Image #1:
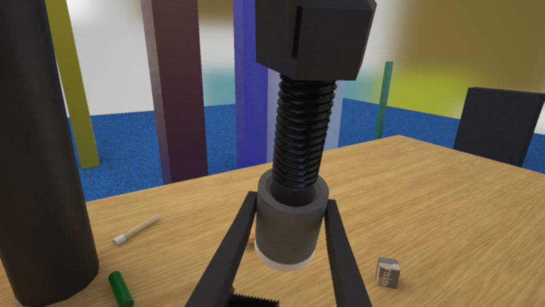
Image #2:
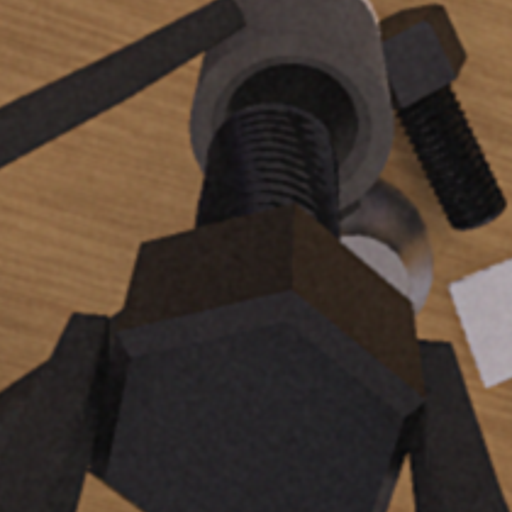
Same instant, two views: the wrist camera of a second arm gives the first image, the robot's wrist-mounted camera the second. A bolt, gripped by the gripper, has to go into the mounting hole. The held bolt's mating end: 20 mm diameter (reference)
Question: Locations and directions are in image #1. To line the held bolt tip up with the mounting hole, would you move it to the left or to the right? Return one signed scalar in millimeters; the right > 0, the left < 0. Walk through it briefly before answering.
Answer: Tip at [294, 176], mounting hole at [293, 186]
Gap along the axis ≈ 7.9 mm
Pushed straight in, it lands at [292, 190]
Its miss has a component of 0.7 px to the left
Scale that way ≈ 2.25 px/mm
Offset = 0.7 / 2.25 = 0.3 mm
Answer: 0.3
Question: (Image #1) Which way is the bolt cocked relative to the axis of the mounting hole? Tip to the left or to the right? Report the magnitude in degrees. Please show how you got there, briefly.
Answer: Tip at [294, 176]
50 mm back along its center line: [311, 57]
If it were straight, that would be at [312, 57]
The difference has a component of 0.8 px to the left
At about 3.12 px/mm, that's 0.8 / 3.12 = 0.3 mm
Its tail end leans asin(0.3 / 50) = 0° that way
Answer: 0 deg
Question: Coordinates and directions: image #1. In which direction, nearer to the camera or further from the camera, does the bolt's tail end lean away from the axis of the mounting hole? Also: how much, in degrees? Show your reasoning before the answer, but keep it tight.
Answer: Tip at [294, 176]
50 mm back along its center line: [311, 57]
If it were straight, that would be at [312, 57]
The difference has a component of 0.1 px nearer to the camera
At about 0.85 px/mm, that's 0.1 / 0.85 = 0.1 mm
Its tail end leans asin(0.1 / 50) = 0° that way
Answer: 0 deg
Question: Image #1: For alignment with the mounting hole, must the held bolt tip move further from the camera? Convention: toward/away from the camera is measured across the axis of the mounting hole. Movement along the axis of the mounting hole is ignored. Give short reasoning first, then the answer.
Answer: Image #1: tip at [294, 176], mounting hole at [293, 186]
Image #2: tip at [272, 158], mounting hole at [290, 130]
Let g be the gap along the axis, d the offset away from image #1's camera, and s the offset to the right in image #1
s ≈ -0.3 mm
In image #1 it looks 4.2 mm out along the axis: 0.76 g + 0.66 d = 4.2
In image #2 it looks -2.5 mm across the axis (right is positive): 0.86 d + 0.51 s = -2.5
Solving: g = 7.9 mm, d = -2.7 mm
Answer: Yes
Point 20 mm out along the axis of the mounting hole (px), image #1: [299, 149]
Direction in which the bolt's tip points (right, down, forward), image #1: [-0.07, 0.82, 0.57]
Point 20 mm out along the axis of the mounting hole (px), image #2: [288, 188]
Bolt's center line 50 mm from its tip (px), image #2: [258, 347]
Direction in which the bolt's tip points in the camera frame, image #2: [0.09, -0.42, 0.90]
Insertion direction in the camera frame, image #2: [0.09, -0.42, 0.90]
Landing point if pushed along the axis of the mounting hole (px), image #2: [274, 136]
